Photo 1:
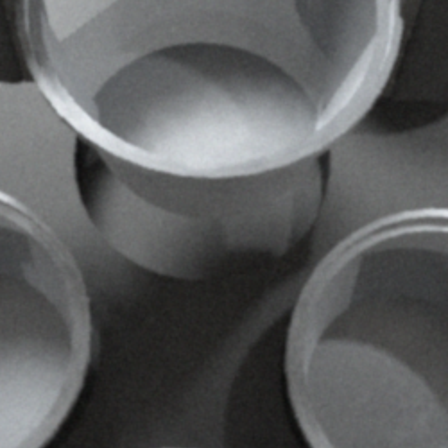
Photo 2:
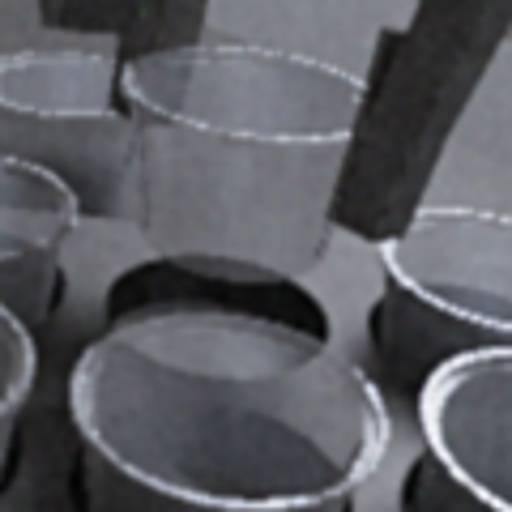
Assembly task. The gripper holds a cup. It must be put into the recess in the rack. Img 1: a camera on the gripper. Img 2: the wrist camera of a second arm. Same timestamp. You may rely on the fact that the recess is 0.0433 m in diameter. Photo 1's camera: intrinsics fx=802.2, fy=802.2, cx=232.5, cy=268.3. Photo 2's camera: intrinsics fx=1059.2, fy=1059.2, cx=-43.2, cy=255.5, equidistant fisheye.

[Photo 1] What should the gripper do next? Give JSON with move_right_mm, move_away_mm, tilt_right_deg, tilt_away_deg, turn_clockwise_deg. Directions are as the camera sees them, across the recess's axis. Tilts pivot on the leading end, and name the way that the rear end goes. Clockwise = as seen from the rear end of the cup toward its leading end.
{"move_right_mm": -0.7, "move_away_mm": -0.1, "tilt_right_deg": 0, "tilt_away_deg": 0, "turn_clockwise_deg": 0}
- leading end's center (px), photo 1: (208,109)
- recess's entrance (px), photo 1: (202,156)
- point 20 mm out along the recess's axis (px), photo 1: (203,99)
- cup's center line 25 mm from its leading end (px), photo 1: (210,10)
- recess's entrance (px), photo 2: (218,311)
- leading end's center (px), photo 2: (233,233)
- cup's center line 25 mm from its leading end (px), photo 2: (251,102)
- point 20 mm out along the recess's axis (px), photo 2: (232,215)
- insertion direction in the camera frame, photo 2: [-0.01, 0.87, 0.49]
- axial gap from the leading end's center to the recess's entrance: 16.8 mm
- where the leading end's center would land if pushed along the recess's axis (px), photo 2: (220,312)
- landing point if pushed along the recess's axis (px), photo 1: (206,155)

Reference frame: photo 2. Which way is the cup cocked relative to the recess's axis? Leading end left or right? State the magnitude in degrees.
0°
